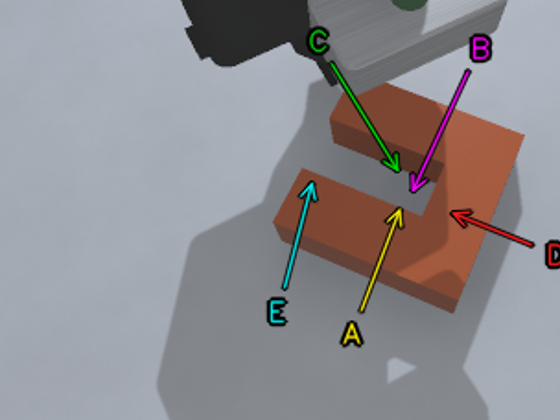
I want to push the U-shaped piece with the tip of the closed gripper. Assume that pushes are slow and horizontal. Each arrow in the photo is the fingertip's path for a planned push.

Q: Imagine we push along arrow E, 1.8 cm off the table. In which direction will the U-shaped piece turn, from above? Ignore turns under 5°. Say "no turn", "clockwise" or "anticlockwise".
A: clockwise
